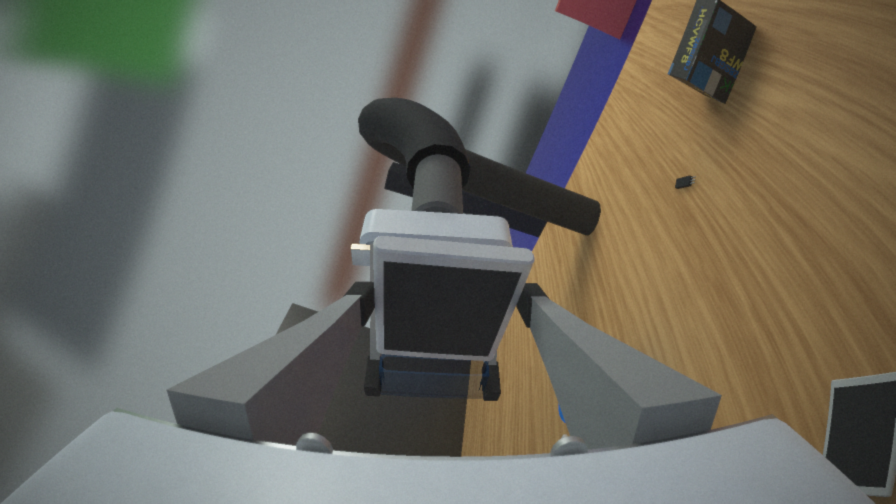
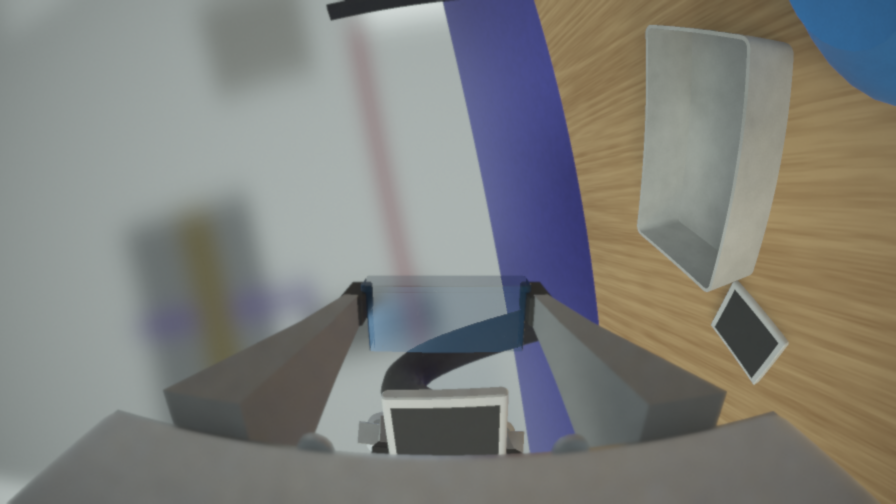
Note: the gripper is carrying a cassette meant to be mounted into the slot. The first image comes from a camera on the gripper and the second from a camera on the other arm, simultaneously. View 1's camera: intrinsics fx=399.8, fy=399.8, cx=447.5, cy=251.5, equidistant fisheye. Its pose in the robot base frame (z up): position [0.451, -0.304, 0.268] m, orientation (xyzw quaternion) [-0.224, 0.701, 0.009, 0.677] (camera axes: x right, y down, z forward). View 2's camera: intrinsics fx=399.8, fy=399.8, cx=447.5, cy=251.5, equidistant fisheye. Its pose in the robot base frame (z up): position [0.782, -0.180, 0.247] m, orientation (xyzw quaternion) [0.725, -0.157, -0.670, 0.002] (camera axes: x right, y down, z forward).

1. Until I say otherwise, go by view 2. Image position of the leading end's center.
(444, 393)
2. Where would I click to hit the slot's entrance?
(446, 346)
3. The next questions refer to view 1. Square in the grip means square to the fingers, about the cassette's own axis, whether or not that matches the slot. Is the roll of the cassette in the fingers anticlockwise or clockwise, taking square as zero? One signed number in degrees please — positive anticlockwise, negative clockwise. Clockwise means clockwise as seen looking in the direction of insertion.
0
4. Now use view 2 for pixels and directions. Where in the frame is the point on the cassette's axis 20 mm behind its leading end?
(446, 428)
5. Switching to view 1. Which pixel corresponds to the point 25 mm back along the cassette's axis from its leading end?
(441, 322)
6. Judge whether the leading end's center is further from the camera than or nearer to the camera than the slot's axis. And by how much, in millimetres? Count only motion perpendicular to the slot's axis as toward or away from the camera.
7.0 mm nearer
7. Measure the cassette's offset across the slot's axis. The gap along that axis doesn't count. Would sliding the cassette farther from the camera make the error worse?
No
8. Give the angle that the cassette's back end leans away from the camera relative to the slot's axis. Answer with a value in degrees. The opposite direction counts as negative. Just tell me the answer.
-1
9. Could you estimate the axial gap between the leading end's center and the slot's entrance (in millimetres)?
26.1
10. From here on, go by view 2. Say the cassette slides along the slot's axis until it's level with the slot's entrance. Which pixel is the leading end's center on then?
(444, 338)
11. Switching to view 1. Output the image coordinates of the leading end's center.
(435, 351)
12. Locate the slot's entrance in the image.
(434, 365)
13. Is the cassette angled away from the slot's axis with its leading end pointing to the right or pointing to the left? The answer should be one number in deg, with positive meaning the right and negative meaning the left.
-2
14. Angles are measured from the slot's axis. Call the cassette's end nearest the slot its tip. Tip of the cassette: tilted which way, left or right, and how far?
2° to the left
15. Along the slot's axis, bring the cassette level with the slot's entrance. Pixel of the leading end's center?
(432, 377)
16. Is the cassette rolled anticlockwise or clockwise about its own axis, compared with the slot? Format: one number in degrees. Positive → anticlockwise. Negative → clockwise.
0
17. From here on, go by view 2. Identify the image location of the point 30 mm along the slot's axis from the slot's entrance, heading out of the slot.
(446, 409)
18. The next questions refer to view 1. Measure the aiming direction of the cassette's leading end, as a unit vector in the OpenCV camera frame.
[-0.12, 0.69, 0.71]
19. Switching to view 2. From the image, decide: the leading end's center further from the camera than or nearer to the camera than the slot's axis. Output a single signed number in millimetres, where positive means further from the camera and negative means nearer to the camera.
7.0
